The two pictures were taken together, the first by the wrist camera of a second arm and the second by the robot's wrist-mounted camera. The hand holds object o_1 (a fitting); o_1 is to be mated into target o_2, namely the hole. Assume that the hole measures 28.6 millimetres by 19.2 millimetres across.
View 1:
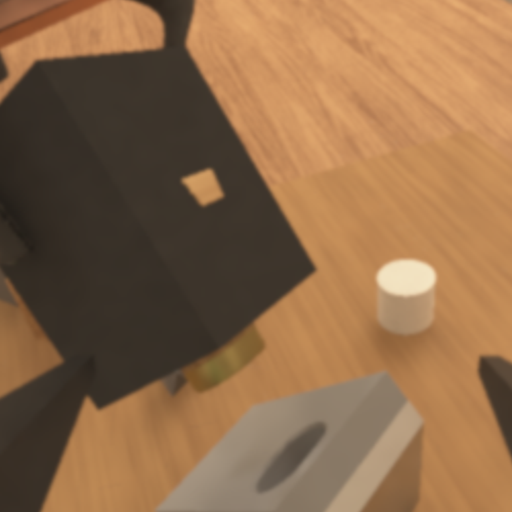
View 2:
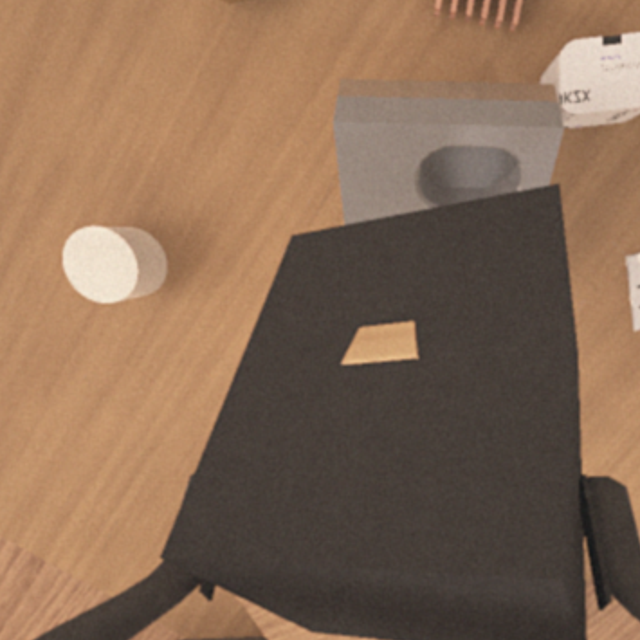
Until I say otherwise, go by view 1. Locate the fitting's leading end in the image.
x=232, y=368
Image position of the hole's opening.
x=288, y=456
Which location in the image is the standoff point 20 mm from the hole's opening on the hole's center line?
x=247, y=405
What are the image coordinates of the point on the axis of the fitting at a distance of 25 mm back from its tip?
x=186, y=295
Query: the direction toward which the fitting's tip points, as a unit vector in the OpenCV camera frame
[0.52, 0.84, 0.18]
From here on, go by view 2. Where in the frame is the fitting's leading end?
x=450, y=266
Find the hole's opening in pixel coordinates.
x=469, y=181
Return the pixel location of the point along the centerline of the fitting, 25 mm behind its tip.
x=438, y=342
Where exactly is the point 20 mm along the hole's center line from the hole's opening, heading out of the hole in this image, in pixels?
x=472, y=230
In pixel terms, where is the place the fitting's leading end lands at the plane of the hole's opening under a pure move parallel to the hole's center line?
x=448, y=191
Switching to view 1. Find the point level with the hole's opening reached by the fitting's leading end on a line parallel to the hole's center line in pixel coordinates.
x=294, y=444
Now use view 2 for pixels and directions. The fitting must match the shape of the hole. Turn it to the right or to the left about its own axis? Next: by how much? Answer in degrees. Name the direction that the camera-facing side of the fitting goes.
19° right
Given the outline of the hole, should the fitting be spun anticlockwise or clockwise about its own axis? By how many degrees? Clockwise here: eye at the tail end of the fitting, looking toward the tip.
19° clockwise
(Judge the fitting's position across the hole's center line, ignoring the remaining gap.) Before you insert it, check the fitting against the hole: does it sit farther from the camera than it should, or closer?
Farther
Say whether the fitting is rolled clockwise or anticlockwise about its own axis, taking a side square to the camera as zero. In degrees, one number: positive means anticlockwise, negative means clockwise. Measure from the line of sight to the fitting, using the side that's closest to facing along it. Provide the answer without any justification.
22
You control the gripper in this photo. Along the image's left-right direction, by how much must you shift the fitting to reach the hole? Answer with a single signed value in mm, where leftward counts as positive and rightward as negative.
-6.0 mm
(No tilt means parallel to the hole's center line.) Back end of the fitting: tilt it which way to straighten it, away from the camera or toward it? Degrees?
Away from the camera, 2°
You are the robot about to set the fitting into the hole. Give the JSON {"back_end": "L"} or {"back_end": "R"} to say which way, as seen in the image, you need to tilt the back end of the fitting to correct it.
{"back_end": "R"}
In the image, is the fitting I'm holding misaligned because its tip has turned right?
Yes
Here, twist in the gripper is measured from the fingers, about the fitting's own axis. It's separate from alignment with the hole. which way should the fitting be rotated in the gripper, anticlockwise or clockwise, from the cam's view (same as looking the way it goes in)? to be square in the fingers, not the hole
clockwise
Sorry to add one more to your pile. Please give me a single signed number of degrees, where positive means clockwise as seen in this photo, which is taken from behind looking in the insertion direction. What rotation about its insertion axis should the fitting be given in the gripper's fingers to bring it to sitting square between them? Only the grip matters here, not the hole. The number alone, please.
19
